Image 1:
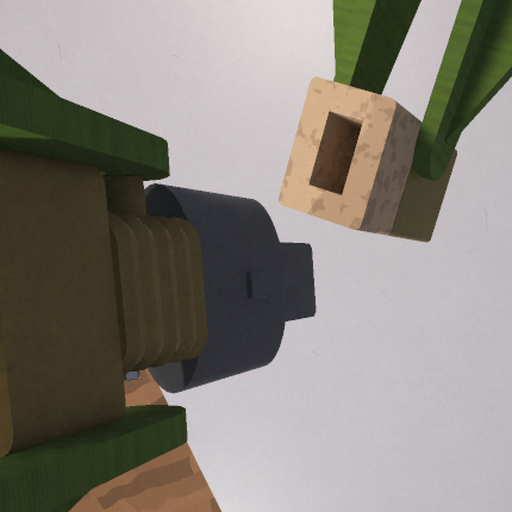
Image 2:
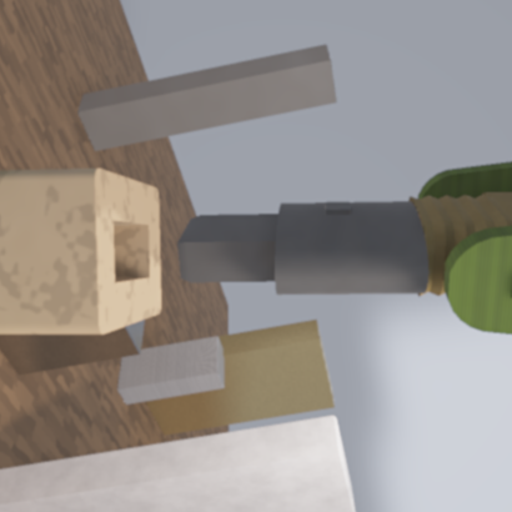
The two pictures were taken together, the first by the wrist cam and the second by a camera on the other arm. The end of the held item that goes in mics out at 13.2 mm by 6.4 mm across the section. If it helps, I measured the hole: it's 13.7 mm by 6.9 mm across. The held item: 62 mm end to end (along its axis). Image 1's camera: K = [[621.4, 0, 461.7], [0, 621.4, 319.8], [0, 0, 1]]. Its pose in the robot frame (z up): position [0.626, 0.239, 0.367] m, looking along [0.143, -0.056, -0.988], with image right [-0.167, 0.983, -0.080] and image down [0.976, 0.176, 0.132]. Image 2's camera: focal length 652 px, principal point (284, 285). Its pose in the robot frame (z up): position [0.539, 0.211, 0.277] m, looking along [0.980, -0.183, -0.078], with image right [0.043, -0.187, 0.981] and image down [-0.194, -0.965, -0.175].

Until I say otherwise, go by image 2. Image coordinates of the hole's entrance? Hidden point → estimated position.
(133, 251)
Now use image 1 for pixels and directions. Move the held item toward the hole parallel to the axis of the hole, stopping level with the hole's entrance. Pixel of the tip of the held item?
(302, 280)
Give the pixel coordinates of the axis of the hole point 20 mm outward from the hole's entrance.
(277, 127)
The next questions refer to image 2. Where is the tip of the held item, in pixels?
(185, 247)
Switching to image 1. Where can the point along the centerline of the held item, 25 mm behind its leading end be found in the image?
(215, 286)
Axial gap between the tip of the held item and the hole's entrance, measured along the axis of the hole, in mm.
1 mm
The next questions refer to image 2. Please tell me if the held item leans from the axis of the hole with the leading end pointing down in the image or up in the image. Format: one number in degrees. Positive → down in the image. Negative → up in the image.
0
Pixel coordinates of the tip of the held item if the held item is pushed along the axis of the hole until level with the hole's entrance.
(180, 247)
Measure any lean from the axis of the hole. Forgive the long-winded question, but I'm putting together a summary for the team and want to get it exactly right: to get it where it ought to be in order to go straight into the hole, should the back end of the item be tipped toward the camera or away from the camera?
Toward
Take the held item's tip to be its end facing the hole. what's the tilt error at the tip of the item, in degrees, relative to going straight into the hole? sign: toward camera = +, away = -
+2°
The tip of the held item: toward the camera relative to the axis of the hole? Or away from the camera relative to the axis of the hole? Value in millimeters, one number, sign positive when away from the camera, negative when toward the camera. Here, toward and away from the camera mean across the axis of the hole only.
24
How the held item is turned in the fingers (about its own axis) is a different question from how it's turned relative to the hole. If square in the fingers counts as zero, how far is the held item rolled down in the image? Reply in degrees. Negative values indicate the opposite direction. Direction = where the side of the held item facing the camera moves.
0
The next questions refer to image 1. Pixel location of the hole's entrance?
(335, 153)
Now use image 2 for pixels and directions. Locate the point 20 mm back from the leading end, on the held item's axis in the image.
(312, 245)
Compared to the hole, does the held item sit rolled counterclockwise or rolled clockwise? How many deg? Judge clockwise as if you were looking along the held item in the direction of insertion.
counterclockwise, 21 deg
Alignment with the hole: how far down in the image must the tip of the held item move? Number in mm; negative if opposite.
0
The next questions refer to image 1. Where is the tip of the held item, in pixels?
(300, 280)
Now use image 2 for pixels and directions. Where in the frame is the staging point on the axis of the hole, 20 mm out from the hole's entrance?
(298, 249)
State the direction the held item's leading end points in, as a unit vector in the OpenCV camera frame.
[-1.00, 0.01, 0.05]
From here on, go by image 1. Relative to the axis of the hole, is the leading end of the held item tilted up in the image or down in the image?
up
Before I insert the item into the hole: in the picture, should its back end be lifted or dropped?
Lifted
